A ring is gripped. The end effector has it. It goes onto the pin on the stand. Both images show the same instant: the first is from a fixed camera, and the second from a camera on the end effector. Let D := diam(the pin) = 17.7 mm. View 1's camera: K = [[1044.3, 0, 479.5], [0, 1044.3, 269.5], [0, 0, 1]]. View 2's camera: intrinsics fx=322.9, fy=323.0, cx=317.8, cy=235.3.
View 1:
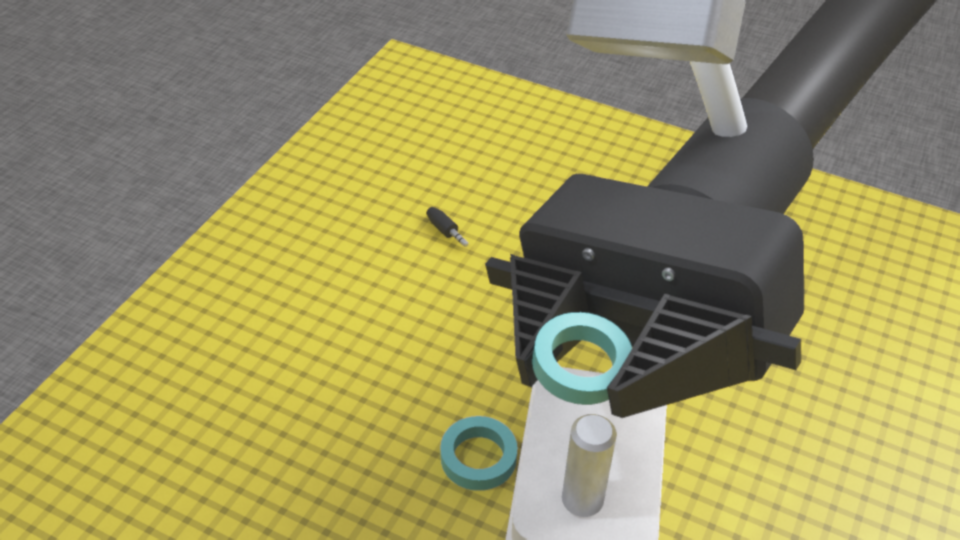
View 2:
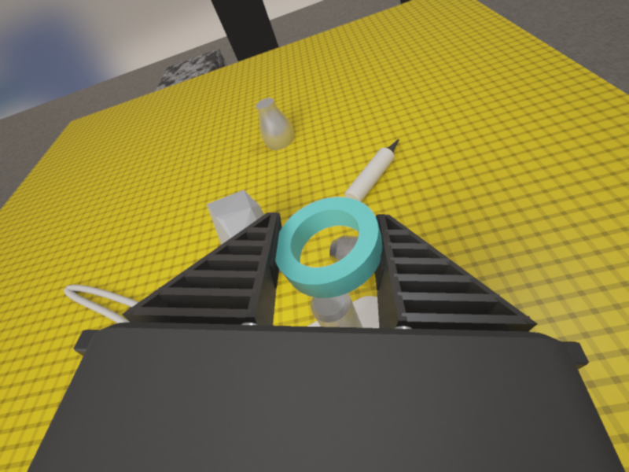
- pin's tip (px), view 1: (594, 429)
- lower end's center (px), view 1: (580, 365)
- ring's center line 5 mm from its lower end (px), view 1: (582, 357)
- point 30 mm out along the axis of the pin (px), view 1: (602, 381)
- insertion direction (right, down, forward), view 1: [-0.02, 0.70, 0.72]
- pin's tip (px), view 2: (329, 300)
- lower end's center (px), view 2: (332, 252)
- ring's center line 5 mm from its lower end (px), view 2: (327, 243)
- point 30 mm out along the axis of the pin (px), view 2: (308, 261)
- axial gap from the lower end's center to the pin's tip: 33 mm
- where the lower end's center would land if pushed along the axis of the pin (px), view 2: (350, 297)
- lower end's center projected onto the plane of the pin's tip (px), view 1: (573, 418)
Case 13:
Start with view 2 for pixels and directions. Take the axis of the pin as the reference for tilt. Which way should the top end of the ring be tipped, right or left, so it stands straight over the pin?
It should be tipped right.
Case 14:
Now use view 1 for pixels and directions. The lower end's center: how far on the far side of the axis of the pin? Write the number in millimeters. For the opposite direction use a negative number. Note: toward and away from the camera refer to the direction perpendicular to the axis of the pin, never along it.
3
